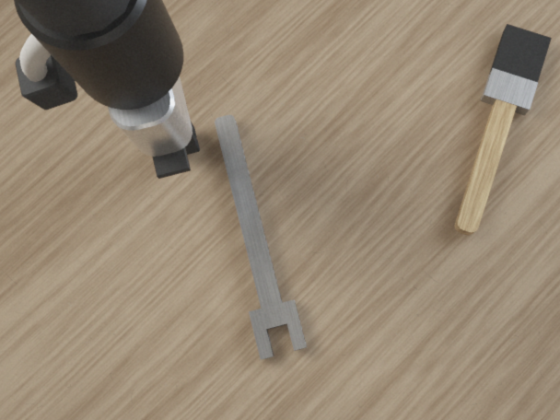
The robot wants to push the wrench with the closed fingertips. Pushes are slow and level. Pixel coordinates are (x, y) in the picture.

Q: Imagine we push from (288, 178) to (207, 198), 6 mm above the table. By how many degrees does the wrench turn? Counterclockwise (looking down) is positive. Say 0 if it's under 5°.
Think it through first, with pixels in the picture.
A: In the picture, it goes mostly left.
The center of mass is at (256, 243).
The push's line passes above the center of mass.
Pushing left, above the center of mass, turns it counterclockwise.
Answer: 26
